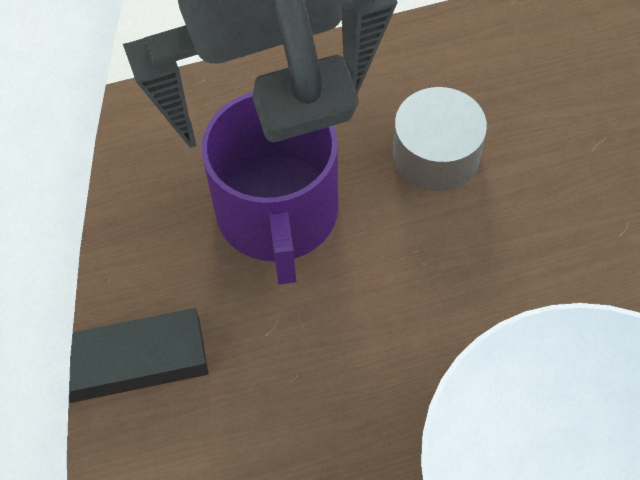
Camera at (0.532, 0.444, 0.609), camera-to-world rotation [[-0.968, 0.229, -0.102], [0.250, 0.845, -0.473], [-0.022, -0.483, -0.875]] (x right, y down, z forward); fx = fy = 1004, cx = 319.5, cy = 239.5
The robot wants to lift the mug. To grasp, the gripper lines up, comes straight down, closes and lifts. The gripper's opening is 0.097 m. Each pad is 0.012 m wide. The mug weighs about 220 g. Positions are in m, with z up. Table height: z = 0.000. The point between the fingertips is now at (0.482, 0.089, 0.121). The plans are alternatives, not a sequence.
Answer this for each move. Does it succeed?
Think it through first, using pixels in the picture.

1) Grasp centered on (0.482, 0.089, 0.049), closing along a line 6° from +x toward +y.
Open fingertips: (208, 200) and (346, 155)
Their height above the table: 0.049 m
Way in: clear.
The fingers overlap it by 0.029 m from their tips.
Width at the pads: 0.085 m
Once gripped, the pads press on it head-on.
Weight: about 220 g
Center of mass: (274, 189), 0.003 m horizontally from the middle of where it's gripped
The pads can hold that.
Answer: Yes

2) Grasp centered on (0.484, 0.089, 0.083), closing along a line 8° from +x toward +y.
Open fingertips: (199, 174) and (342, 124)
Their height above the table: 0.083 m
Way in: clear.
Between the pads: nothing. They close 0.005 m short of it.
Answer: No

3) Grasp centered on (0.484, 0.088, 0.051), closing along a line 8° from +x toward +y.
Open fingertips: (204, 200) and (341, 151)
Their height above the table: 0.051 m
Way in: clear.
The fingers overlap it by 0.027 m from their tips.
Width at the pads: 0.086 m
Once gripped, the pads press on it head-on.
Weight: about 220 g
Center of mass: (274, 189), 0.002 m horizontally from the middle of where it's gripped
The pads can hold that.
Answer: Yes

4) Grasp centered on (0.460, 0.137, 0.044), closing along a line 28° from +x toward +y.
Open fingertips: (271, 280) and (383, 190)
Their height above the table: 0.044 m
Way in: clear.
The fingers overlap it by 0.022 m from their tips.
Width at the pads: 0.014 m
Once gripped, the pads press on it head-on.
Weight: about 220 g
Center of mass: (274, 189), 0.062 m horizontally from the middle of where it's gripped
The pads can hold that.
Answer: Yes

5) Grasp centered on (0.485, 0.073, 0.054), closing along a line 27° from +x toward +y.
Open fingertips: (209, 197) and (321, 115)
Their height above the table: 0.054 m
Way in: clear.
The fingers overlap it by 0.024 m from their tips.
Width at the pads: 0.085 m
Once gripped, the pads press on it head-on.
Weight: about 220 g
Center of mass: (274, 189), 0.013 m horizontally from the middle of where it's gripped
The pads can hold that.
Answer: Yes

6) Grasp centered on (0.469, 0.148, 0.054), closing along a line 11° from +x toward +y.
Open fingertips: (247, 276) and (386, 215)
Their height above the table: 0.054 m
Way in: clear.
The fingers overlap it by 0.012 m from their tips.
Width at the pads: 0.012 m
Once gripped, the pads press on it head-on.
Weight: about 220 g
Center of mass: (274, 189), 0.063 m horizontally from the middle of where it's gripped
The pads can hold that.
Answer: Yes

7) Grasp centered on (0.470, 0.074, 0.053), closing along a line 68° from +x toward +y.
Open fingertips: (278, 215) and (299, 94)
Their height above the table: 0.053 m
Way in: a finger hits the mug at (285, 196).
Answer: No

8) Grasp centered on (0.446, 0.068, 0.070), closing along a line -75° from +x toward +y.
Open fingertips: (285, 71) and (358, 176)
Their height above the table: 0.070 m
Way in: clear.
The fingers overlap it by 0.008 m from their tips.
They meet a corner or a slope.
That's too steep for friction to hold.
Answer: No
